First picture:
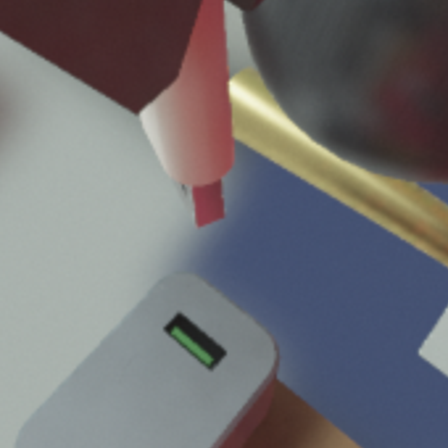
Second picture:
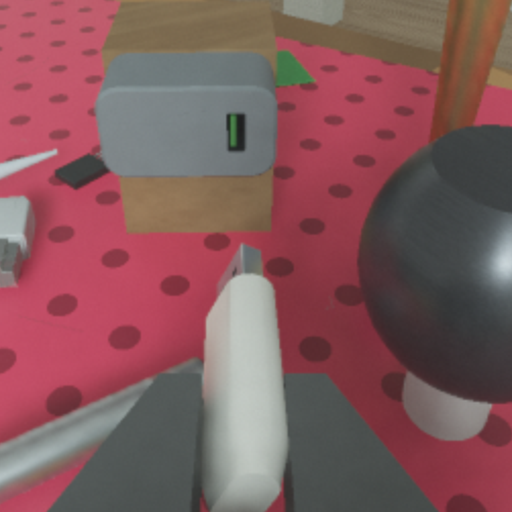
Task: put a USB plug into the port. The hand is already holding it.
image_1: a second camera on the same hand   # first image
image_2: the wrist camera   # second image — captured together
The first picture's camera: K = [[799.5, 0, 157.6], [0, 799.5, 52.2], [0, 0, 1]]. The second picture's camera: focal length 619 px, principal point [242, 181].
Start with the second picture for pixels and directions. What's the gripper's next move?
Tilt the USB plug's back end 6 degrees further from the camera, pivoting on its tip. Roll it 27 degrees anticlockwise, as seen from its back end. Then guide it straight in.

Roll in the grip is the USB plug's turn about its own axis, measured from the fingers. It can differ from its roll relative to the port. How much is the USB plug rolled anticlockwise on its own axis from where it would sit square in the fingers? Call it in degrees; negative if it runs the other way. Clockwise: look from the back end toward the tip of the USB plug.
-26

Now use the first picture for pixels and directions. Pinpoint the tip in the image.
[194, 191]

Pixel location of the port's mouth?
[194, 340]

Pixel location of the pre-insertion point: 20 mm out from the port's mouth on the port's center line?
[195, 296]

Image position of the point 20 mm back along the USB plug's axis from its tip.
[181, 98]

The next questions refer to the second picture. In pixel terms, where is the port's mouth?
[236, 132]

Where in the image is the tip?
[238, 267]

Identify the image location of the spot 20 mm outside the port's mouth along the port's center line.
[237, 173]

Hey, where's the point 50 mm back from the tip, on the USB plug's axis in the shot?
[244, 489]

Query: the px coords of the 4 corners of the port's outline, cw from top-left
[226, 112], [245, 112], [245, 151], [227, 151]

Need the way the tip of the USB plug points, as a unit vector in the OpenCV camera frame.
[-0.02, -0.49, 0.87]

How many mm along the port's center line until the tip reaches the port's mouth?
54.8 mm

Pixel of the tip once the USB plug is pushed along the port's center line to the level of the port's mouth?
[235, 132]

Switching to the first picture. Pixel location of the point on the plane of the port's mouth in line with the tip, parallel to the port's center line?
[194, 340]

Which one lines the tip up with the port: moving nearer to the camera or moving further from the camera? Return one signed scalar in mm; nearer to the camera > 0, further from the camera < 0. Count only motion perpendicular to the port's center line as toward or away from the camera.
0.0

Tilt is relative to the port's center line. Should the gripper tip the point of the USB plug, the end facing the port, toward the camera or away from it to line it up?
Away from it
